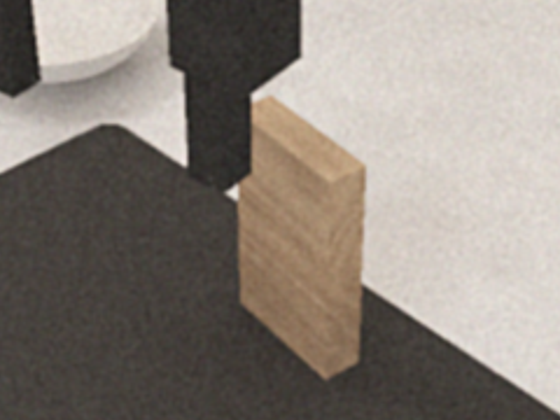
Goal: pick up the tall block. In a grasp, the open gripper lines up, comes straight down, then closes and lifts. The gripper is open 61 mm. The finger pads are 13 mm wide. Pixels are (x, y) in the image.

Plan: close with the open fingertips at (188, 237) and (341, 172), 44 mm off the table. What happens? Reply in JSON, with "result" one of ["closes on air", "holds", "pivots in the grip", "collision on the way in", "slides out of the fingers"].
{"result": "holds"}
